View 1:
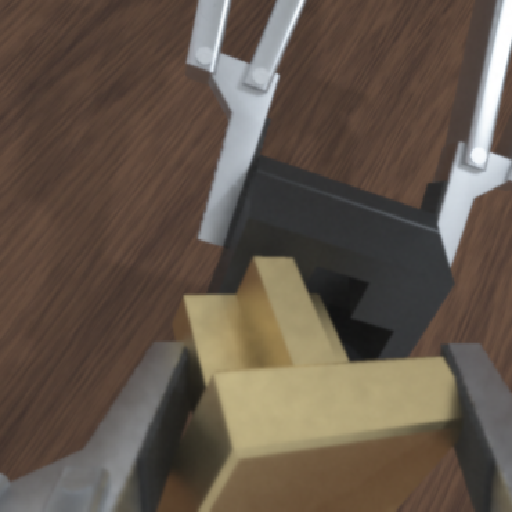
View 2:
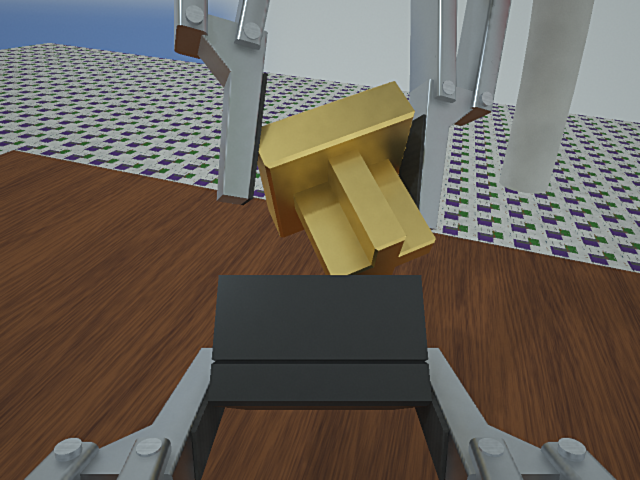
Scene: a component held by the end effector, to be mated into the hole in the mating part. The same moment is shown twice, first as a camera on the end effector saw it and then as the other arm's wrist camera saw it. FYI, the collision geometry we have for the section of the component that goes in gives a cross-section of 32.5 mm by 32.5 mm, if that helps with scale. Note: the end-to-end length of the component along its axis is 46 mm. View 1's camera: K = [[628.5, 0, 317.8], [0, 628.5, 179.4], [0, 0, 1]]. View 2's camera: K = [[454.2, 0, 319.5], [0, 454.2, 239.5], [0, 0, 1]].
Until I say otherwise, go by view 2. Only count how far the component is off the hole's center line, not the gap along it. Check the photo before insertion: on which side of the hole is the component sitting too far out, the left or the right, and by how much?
The right, 19.6 mm
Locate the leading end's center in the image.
(384, 267)
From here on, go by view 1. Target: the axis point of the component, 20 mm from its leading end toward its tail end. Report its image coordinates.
(273, 382)
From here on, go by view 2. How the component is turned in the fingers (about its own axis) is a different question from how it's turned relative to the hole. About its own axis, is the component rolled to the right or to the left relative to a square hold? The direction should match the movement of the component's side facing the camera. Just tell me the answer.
Left
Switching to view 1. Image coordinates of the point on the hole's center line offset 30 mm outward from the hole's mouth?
(313, 433)
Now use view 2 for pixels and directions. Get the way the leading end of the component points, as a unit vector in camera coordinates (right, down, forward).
[0.39, 0.83, -0.40]
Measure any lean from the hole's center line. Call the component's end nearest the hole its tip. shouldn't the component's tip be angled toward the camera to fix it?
no
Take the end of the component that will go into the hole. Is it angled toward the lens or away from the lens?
Toward the lens
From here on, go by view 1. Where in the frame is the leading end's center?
(247, 306)
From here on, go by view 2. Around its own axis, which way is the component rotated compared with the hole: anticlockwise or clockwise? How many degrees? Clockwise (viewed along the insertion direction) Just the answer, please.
0°
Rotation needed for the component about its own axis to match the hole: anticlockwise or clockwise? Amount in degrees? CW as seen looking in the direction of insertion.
0°
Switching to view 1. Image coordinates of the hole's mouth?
(314, 329)
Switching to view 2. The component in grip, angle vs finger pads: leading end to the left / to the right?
Right
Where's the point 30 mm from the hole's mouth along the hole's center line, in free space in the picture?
(320, 210)
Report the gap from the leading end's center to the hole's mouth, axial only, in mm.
7.8
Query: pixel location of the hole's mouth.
(320, 299)
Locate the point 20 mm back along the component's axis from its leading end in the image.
(355, 212)
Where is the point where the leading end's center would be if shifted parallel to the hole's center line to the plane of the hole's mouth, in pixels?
(386, 293)
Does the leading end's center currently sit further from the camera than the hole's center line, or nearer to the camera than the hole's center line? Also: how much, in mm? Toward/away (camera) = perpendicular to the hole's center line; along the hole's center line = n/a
6.6 mm nearer
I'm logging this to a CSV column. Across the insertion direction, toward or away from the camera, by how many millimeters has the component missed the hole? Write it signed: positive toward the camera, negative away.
6.6
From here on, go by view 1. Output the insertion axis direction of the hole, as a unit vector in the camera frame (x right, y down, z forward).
[0.00, -0.50, 0.87]
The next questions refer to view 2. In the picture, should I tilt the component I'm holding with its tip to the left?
Yes
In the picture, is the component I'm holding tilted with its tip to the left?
No
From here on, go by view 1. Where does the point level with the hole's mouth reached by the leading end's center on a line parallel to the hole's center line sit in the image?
(251, 283)
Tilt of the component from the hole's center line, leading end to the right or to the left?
Left
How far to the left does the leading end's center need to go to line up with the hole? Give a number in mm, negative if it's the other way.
-16.0
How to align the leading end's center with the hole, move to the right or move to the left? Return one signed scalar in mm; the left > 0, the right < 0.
-16.0
